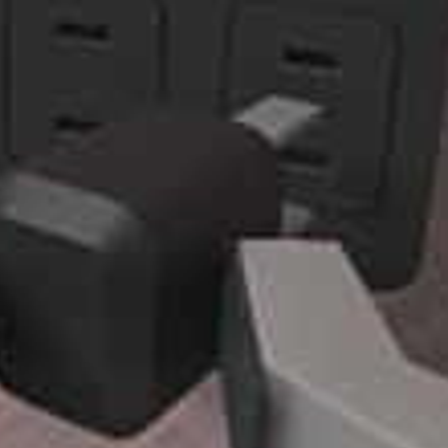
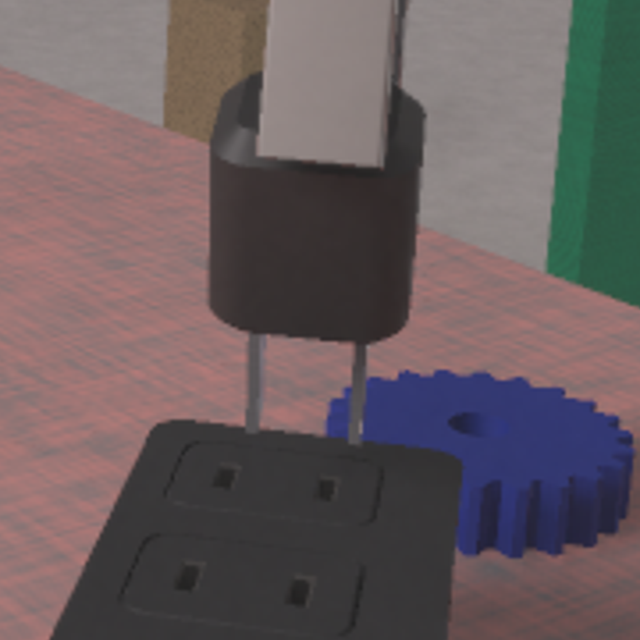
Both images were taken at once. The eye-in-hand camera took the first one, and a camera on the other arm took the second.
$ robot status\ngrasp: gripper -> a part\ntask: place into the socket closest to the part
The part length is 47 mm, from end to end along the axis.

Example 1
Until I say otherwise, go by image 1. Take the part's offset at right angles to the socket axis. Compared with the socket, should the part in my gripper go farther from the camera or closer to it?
It should go closer to the camera.
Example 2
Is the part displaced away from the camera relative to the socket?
Yes
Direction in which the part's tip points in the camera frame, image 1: [0.59, -0.30, 0.75]
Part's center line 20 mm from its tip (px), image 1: x=206, y=217
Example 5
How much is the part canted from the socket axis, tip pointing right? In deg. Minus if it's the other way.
+17.6
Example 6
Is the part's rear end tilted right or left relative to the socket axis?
Left
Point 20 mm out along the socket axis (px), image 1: x=281, y=171
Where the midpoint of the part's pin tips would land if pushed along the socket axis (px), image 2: x=301, y=485
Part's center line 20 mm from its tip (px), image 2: x=311, y=296
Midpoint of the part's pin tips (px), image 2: x=305, y=424
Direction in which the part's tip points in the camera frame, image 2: [0.01, 0.85, 0.53]
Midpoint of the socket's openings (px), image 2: x=276, y=481
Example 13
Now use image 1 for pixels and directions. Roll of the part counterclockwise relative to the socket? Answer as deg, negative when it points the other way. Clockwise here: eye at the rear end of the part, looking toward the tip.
+1.1
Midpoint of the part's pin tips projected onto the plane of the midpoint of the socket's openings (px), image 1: x=303, y=135
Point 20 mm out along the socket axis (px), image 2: x=286, y=332
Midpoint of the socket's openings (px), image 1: x=306, y=111
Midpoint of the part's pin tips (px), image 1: x=293, y=158
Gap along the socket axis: 8.1 mm
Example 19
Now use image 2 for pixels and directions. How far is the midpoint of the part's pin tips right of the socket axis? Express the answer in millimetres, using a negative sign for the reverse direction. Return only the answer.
+3.1
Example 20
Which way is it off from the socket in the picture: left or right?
Right
